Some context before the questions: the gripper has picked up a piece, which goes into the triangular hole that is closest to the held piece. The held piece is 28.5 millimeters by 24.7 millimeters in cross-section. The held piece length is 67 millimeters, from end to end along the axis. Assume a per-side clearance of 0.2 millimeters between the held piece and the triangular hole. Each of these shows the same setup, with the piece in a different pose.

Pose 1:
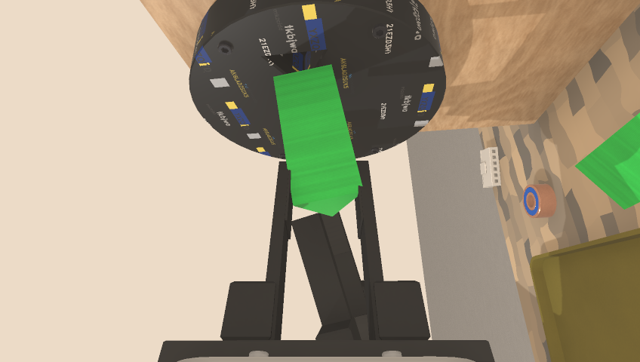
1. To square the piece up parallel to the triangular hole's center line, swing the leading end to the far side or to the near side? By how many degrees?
near side, 2 deg
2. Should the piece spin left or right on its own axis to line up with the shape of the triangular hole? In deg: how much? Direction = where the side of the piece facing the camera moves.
left, 2 deg

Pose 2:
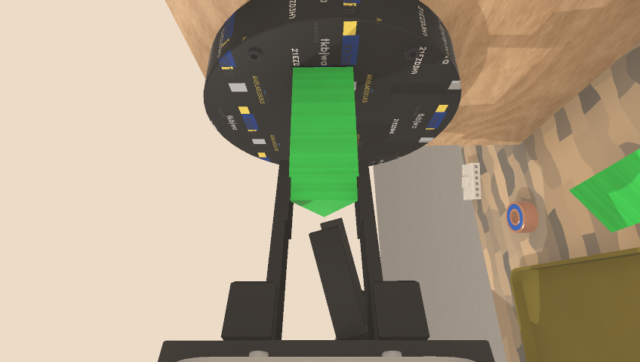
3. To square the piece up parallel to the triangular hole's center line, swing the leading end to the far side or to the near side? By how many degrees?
0 deg
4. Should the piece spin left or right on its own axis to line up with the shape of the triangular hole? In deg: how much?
0 deg

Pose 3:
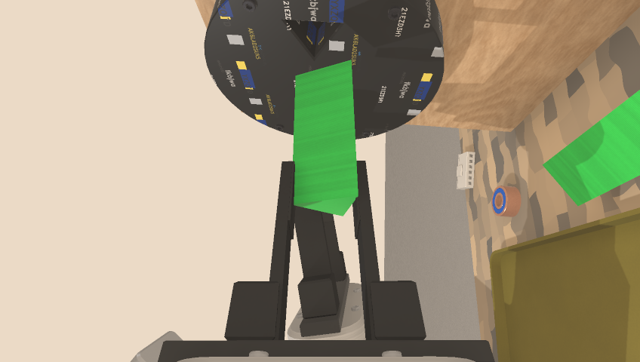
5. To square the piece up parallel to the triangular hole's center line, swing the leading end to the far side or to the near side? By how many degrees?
near side, 1 deg
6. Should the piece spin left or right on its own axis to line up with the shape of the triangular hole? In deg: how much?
right, 21 deg

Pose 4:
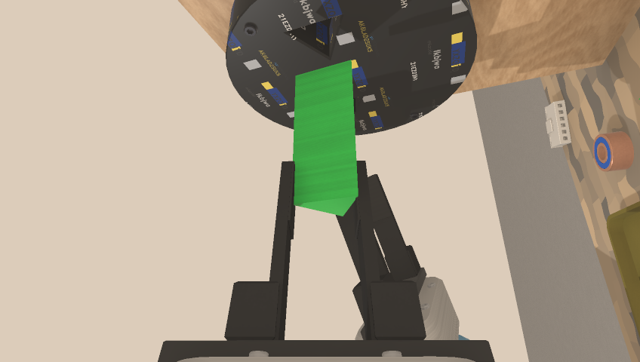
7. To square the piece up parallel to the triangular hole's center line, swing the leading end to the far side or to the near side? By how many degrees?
near side, 2 deg
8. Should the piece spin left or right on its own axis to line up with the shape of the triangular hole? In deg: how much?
right, 1 deg

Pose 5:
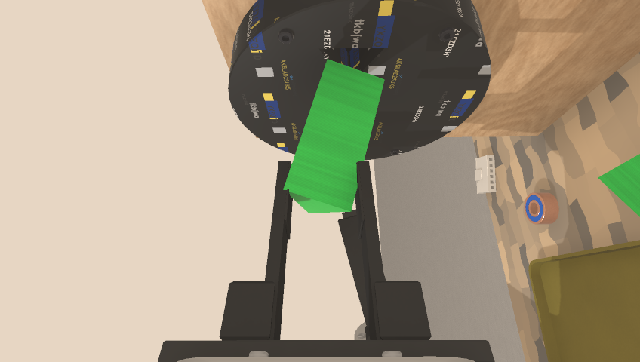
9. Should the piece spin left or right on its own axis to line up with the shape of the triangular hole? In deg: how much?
left, 11 deg

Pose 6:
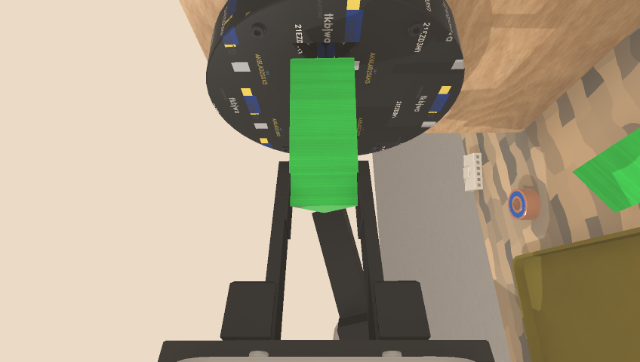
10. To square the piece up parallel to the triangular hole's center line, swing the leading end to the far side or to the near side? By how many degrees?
far side, 10 deg
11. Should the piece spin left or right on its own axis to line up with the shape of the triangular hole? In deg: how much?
0 deg

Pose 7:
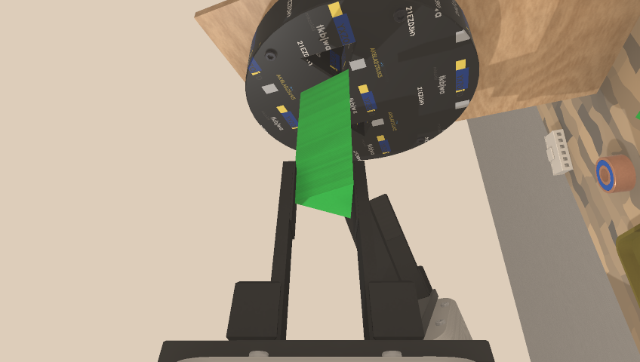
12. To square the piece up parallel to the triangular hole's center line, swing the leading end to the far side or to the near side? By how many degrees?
near side, 6 deg
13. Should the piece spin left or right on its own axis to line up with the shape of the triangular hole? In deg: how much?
right, 12 deg

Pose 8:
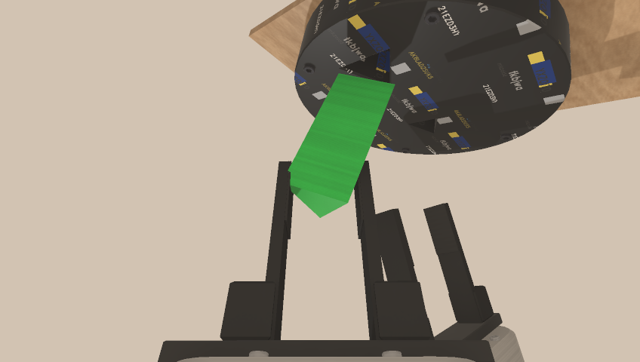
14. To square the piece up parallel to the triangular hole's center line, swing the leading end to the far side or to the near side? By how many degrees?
near side, 11 deg
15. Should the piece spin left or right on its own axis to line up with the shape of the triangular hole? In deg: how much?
left, 33 deg
